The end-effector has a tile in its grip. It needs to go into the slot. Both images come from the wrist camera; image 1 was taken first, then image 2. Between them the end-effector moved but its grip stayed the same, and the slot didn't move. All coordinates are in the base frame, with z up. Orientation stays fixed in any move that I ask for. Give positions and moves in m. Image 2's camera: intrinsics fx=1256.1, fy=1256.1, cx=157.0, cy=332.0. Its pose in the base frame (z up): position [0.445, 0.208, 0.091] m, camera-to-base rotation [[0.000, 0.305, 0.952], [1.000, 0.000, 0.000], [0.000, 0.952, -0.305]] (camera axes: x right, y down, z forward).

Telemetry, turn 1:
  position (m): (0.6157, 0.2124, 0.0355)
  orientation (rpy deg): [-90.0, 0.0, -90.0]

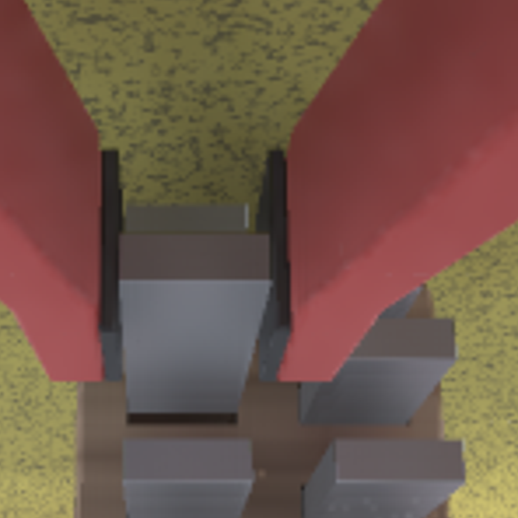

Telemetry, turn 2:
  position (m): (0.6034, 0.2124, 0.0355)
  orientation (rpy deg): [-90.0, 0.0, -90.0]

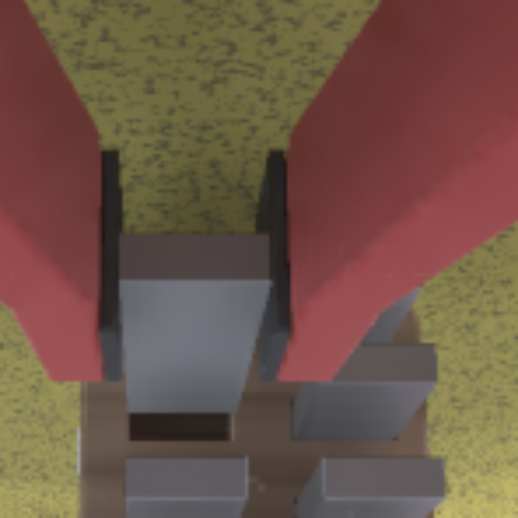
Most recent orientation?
[-90.0, 0.0, -90.0]
